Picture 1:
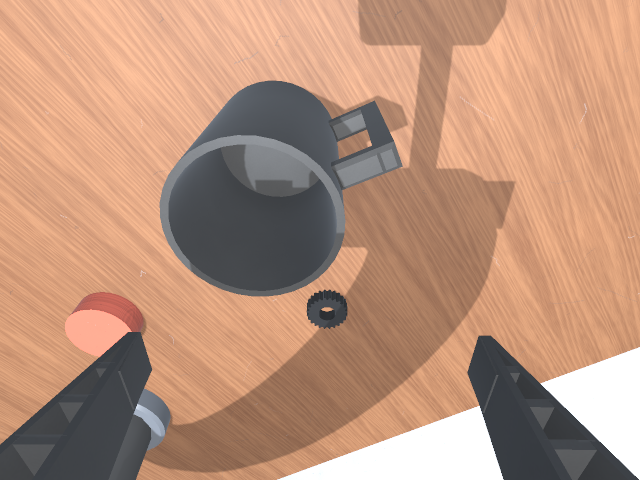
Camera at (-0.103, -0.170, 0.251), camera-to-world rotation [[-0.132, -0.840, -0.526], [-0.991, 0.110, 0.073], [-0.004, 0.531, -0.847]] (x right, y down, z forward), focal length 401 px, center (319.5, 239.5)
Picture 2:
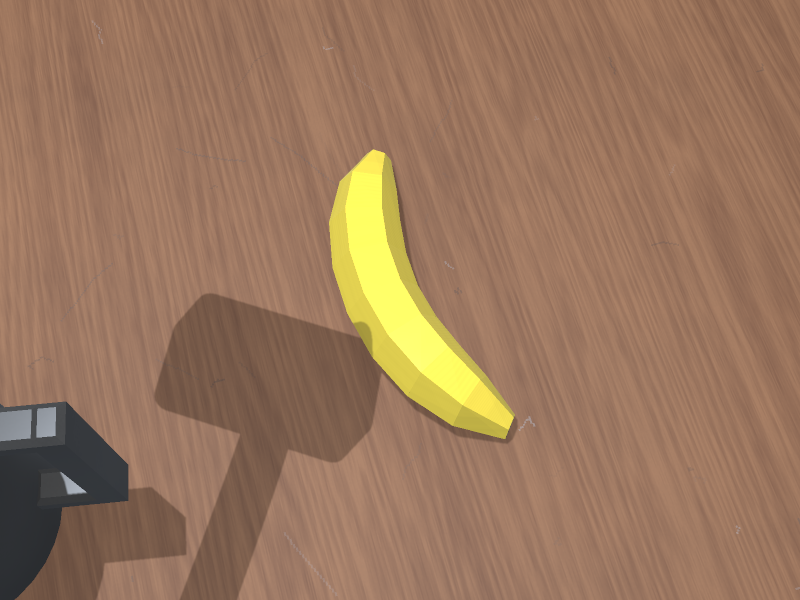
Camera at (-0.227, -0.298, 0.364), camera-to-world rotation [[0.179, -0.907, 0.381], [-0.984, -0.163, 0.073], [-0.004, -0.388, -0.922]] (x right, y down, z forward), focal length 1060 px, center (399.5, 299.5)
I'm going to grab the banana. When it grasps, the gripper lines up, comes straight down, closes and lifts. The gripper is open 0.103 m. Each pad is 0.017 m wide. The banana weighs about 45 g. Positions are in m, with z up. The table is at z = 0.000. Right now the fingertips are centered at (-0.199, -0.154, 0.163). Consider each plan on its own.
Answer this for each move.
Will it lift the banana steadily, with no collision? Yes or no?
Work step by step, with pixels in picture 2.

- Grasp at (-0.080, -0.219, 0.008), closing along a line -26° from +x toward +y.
Open fingertips: (172, 386) and (349, 178)
Their height above the table: 0.008 m
Way in: a finger hits the banana at (366, 175).
Answer: No

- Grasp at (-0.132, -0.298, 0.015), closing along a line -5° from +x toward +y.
Open fingertips: (415, 595) and (492, 308)
Their height above the table: 0.015 m
Way in: clear.
The fingers overlap it by 0.007 m from their tips.
They meet a corner or a slope.
That's too steep for friction to hold.
Answer: No

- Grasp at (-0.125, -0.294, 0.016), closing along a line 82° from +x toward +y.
Open fingertips: (303, 378) and (593, 471)
Their height above the table: 0.016 m
Way in: clear.
The fingers overlap it by 0.004 m from their tips.
They meet a corner or a slope.
That's too steep for friction to hold.
Answer: No
